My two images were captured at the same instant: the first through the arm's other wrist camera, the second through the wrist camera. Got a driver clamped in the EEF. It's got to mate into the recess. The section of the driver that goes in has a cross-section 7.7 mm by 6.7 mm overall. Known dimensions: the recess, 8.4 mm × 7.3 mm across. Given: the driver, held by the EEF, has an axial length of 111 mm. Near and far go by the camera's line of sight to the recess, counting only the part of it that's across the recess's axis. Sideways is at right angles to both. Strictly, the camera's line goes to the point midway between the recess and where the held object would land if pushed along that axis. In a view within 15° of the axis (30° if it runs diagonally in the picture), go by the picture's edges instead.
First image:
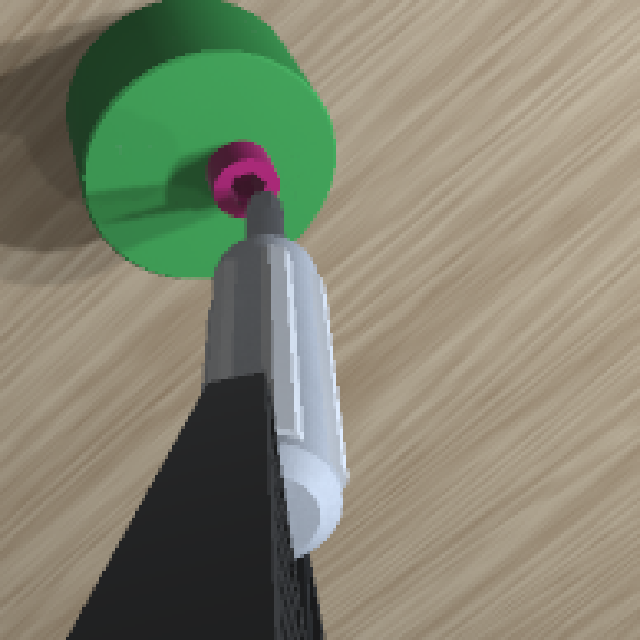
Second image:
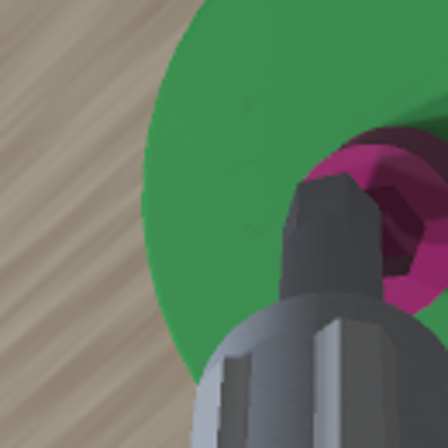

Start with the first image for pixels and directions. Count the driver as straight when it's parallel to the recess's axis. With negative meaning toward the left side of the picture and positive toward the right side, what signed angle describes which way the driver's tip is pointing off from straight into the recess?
+8°
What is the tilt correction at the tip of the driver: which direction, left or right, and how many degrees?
Left, 8°
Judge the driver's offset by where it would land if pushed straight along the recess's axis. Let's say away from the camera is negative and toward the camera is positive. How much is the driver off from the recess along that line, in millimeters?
-3.0 mm
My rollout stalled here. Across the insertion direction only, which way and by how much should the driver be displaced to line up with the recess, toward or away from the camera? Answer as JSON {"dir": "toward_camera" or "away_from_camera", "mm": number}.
{"dir": "toward_camera", "mm": 3.0}
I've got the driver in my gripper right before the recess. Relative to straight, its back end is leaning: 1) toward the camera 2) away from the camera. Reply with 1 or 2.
1
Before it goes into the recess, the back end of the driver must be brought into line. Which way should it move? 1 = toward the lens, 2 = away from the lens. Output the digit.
2
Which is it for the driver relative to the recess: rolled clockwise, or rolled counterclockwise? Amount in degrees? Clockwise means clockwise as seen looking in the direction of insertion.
Counterclockwise, 2°
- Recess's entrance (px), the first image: (247, 189)
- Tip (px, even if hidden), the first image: (264, 206)
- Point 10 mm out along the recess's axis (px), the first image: (258, 212)
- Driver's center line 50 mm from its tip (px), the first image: (266, 310)
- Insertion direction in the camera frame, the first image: [-0.22, -0.63, 0.75]
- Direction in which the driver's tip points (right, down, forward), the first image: [0.01, -0.51, 0.86]
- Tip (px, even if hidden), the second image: (331, 214)
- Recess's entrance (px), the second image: (375, 233)
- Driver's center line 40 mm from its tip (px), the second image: (331, 428)
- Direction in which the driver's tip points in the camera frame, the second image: [0.01, -0.51, 0.86]
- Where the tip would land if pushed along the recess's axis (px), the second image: (343, 205)
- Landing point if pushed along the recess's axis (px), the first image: (259, 196)
